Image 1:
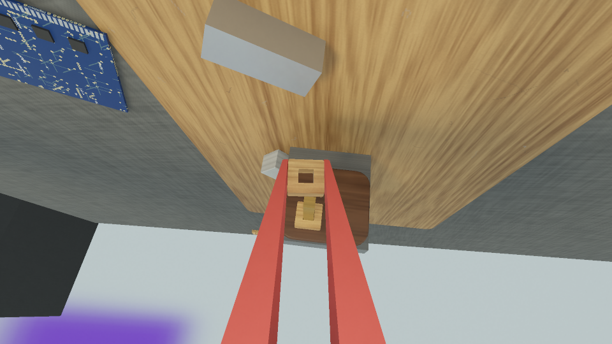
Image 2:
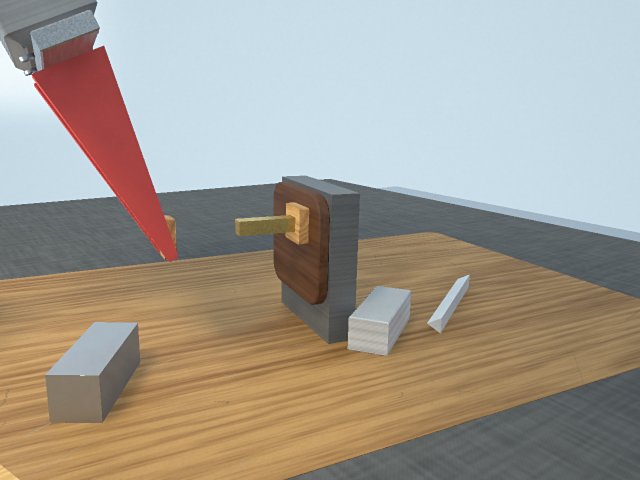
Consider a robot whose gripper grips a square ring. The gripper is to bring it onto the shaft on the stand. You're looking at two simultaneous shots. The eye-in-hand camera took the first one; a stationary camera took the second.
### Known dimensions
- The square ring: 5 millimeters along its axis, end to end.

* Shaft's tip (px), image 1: x=309, y=202
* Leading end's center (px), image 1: x=305, y=180
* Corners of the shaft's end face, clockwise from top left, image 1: x=304, y=195, x=315, y=197, x=314, y=208, x=302, y=207
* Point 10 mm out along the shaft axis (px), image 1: x=309, y=196
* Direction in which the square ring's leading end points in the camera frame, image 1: [-0.06, 0.39, 0.92]
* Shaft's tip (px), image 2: x=237, y=227
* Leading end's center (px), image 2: x=173, y=236
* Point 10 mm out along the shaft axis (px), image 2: x=214, y=229
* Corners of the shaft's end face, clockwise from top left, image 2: x=235, y=218, x=239, y=221, x=239, y=236, x=235, y=233
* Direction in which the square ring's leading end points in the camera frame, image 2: [0.93, -0.07, 0.36]
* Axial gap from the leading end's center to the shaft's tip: 27.9 mm
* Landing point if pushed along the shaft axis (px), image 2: x=239, y=231
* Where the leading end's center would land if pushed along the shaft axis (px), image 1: x=305, y=199
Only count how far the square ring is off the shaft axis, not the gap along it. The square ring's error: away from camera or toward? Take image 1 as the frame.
Away from the camera.
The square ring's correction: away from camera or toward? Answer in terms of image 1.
Toward the camera.
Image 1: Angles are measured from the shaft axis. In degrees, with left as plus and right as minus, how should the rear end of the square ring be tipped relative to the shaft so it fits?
+3°
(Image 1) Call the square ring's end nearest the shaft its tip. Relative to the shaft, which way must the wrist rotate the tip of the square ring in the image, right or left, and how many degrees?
Right, 3 degrees
